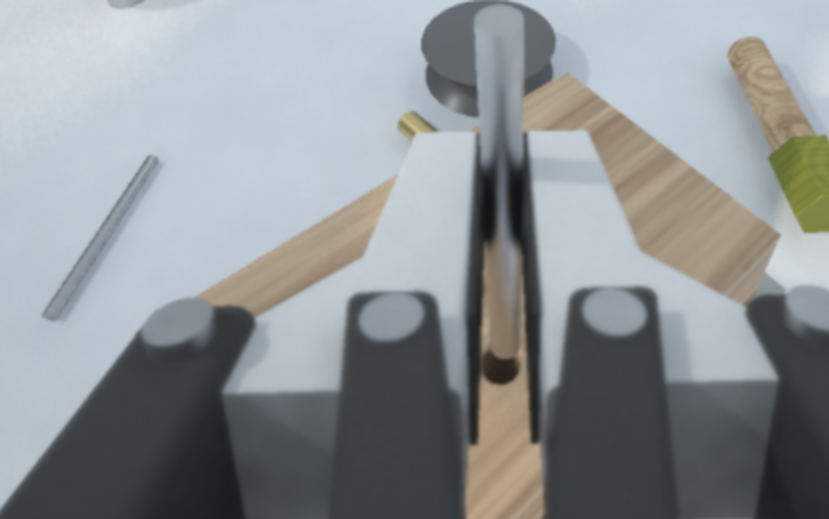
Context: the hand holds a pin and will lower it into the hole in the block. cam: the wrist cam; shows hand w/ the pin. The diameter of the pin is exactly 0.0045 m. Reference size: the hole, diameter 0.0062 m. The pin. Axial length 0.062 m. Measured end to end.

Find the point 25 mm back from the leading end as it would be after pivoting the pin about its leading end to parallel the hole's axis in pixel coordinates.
(504, 248)
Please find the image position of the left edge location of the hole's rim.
(480, 363)
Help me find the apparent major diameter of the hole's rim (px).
41
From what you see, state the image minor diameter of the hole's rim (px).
40
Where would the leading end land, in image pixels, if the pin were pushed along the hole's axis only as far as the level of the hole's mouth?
(505, 362)
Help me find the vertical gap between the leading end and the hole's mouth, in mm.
6
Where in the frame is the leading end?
(505, 343)
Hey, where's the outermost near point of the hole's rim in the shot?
(501, 383)
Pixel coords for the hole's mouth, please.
(501, 362)
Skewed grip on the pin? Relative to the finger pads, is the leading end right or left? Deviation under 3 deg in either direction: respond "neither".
neither
